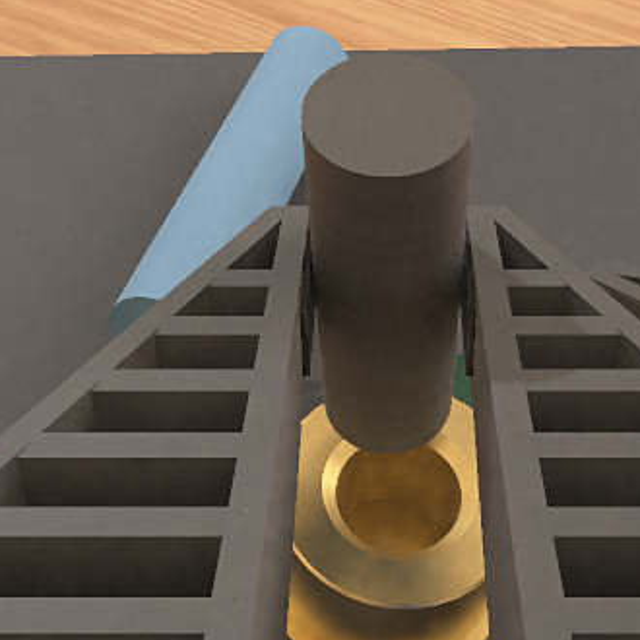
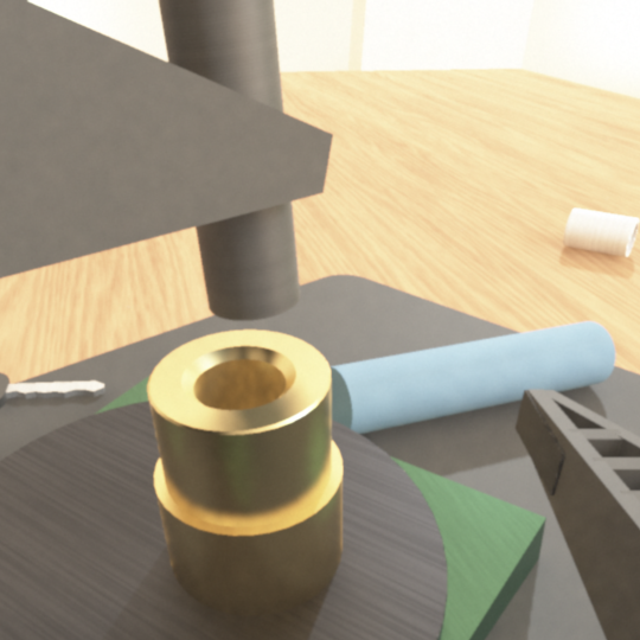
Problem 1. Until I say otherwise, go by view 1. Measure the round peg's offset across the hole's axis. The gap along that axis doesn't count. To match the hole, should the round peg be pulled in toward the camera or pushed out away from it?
Pulled in
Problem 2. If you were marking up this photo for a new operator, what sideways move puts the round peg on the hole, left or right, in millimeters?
Right, 4 mm
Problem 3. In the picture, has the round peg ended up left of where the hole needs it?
Yes
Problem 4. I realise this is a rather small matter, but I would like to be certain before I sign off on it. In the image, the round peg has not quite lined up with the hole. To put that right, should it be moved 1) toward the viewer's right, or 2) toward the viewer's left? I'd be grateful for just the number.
1
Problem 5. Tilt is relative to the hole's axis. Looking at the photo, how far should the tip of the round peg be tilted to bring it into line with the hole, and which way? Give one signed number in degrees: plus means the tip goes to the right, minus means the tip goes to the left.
-4.9°
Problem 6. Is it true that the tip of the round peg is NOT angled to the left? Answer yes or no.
yes
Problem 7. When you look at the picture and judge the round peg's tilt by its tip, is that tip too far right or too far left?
The tip is too far right.
